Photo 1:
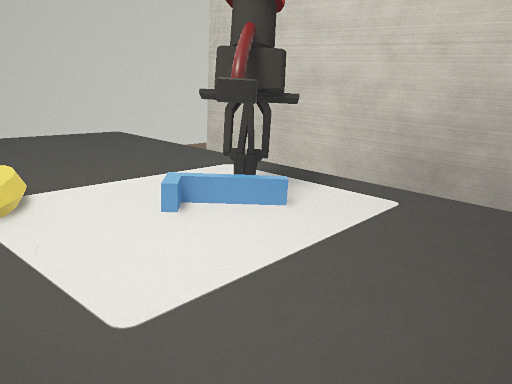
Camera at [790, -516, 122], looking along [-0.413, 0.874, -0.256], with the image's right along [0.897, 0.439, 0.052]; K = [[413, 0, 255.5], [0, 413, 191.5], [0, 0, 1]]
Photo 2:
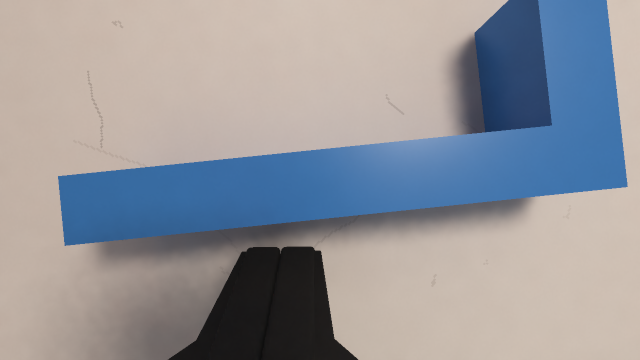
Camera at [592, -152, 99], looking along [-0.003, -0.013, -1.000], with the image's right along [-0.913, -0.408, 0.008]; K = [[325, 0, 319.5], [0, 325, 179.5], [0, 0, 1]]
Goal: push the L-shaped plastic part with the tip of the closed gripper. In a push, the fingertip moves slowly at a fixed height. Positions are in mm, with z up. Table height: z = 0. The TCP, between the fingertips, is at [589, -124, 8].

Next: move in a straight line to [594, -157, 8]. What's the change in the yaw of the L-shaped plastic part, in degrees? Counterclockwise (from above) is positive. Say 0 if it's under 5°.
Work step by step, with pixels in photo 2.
The push goes from [282, 279] to [315, 165].
In photo 2, it goes mostly up.
The center of mass is at [382, 157]. Projected to the push's height, it's at [377, 159].
The push's line passes left of the center of mass.
Pushing up, left of the center of mass, turns it clockwise.
Answer: -17
